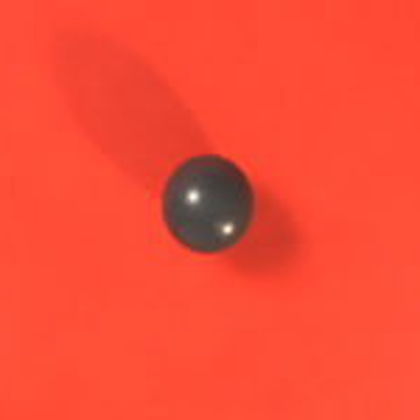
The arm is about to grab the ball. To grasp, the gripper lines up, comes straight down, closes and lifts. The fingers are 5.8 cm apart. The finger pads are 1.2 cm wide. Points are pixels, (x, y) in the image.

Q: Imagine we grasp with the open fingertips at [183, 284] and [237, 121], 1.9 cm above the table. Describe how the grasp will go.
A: It's held firmly, and lifts cleanly.
